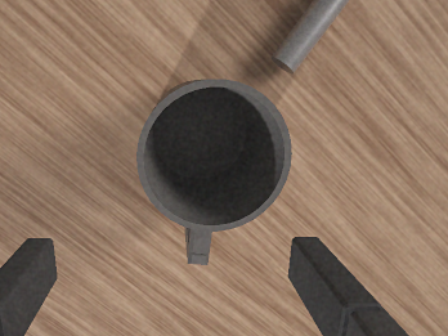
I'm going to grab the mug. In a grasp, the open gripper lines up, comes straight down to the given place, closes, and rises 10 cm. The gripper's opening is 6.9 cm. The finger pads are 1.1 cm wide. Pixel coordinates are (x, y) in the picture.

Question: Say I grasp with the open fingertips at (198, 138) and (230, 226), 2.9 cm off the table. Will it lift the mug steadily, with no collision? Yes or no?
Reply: Yes
